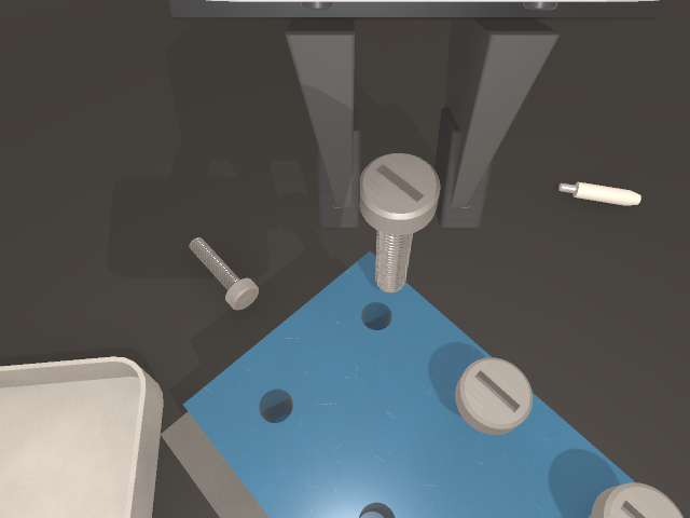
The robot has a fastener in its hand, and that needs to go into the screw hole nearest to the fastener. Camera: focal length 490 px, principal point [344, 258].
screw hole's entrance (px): [376, 316]
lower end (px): [390, 279]
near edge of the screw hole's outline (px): [374, 330]
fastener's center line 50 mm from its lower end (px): [398, 191]
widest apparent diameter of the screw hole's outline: 31 px
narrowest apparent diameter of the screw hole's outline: 28 px
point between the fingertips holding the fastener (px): [396, 211]
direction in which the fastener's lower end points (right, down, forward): [0.04, 0.46, 0.89]
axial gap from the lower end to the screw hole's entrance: 9 mm
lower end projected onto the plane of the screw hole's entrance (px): [388, 291]

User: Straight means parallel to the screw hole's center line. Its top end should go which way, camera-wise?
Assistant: Away from the camera.

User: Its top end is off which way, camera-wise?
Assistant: Toward the camera.

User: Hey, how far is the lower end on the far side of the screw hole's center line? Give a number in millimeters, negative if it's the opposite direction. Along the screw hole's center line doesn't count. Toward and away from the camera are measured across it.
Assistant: 10

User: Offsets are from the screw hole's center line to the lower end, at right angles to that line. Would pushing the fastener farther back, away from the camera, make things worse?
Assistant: Yes

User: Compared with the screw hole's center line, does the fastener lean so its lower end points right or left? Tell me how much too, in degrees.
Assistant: right, 1°

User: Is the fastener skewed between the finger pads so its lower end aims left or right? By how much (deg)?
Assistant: right, 2°
